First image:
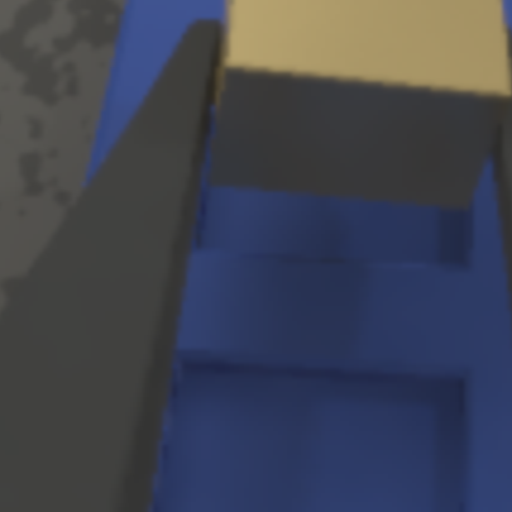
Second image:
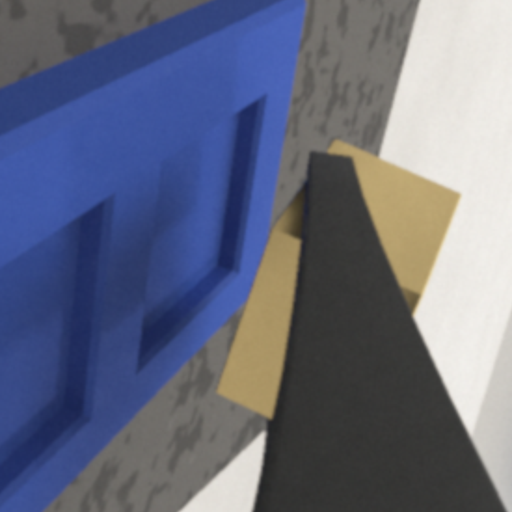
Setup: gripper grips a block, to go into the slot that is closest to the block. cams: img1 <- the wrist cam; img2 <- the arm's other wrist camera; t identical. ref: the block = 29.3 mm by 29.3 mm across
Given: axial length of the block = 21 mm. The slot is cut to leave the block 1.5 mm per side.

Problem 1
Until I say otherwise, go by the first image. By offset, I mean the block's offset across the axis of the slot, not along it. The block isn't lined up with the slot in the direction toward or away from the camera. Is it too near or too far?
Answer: Too near
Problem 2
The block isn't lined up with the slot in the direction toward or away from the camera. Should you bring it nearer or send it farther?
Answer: Farther
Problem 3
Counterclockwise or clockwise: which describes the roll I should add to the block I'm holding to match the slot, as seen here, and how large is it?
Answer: Clockwise, 3.3°.
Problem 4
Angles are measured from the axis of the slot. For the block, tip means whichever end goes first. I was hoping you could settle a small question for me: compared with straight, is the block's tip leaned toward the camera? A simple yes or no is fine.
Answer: Yes
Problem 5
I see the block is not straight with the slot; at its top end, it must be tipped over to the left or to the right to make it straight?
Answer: It must be tipped to the left.
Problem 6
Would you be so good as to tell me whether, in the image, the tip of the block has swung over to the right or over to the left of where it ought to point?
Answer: It has swung 9.8° over to the left.
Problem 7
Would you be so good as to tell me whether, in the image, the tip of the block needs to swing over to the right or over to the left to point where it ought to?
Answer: It needs to swing 9.8° over to the right.
